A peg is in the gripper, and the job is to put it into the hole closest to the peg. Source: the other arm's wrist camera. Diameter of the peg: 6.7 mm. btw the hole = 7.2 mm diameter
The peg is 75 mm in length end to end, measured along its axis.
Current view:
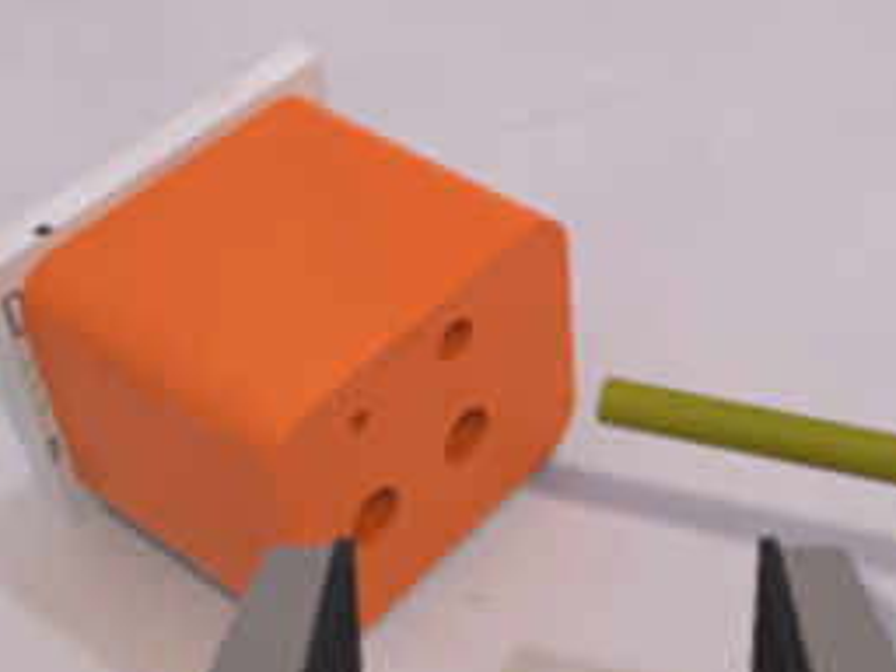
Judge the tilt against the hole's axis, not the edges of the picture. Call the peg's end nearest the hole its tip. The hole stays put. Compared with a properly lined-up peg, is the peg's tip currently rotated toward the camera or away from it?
The tip is rotated 11.6° toward the camera.
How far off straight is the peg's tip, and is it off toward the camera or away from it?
11.6°, toward the camera
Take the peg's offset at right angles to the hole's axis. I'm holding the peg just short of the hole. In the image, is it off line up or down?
up
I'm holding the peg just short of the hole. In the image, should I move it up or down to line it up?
down
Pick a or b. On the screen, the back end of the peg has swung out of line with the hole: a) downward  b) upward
b
